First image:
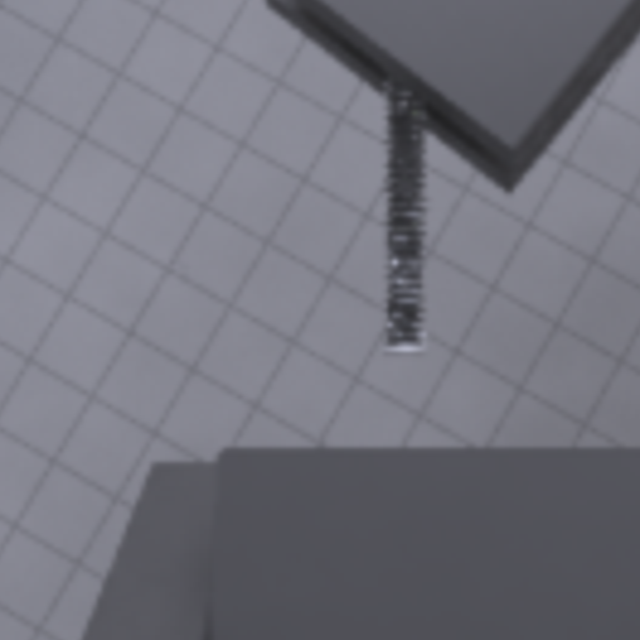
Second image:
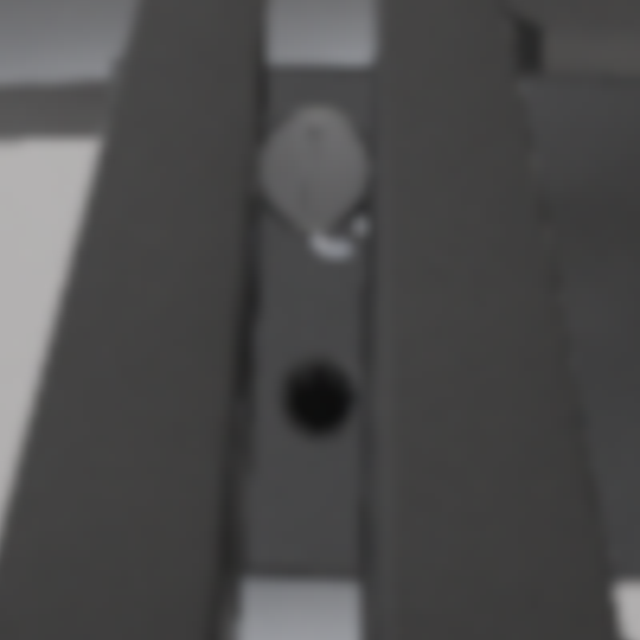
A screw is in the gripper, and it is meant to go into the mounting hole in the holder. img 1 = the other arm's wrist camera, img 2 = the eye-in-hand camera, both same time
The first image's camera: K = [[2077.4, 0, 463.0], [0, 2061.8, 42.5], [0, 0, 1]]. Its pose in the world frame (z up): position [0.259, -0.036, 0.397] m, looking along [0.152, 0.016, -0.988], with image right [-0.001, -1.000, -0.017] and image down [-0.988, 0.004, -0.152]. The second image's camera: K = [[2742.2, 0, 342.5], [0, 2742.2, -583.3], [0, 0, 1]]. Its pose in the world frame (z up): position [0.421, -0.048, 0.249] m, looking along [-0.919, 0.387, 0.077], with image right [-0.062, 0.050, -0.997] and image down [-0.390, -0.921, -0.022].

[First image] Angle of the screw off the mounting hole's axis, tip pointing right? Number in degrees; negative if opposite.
0

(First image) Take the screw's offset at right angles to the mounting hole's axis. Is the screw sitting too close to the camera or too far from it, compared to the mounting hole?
Too far

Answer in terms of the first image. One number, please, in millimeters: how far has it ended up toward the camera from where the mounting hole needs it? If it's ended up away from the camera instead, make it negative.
-1 mm

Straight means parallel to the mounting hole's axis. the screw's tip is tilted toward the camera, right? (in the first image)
no

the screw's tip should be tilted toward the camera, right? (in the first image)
yes
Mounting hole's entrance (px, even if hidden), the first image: [538, 454]
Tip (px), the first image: [404, 353]
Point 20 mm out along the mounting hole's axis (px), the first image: [535, 149]
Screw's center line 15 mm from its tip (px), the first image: [406, 126]
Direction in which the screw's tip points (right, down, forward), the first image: [0.00, 0.99, -0.17]
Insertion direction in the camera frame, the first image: [0.00, 0.97, -0.23]
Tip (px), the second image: [340, 229]
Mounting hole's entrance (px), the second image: [322, 397]
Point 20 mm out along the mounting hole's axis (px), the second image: [325, 374]
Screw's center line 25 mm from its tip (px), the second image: [315, 172]
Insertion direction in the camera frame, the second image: [-0.01, 0.39, 0.92]
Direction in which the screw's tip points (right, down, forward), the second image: [0.05, 0.38, 0.92]
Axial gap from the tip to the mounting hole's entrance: 7 mm
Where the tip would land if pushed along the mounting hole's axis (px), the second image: [338, 242]
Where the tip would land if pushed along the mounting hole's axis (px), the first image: [403, 455]

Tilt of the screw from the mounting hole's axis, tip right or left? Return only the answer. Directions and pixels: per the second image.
Right

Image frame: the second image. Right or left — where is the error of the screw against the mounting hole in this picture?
Right

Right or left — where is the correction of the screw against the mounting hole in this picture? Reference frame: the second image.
Left
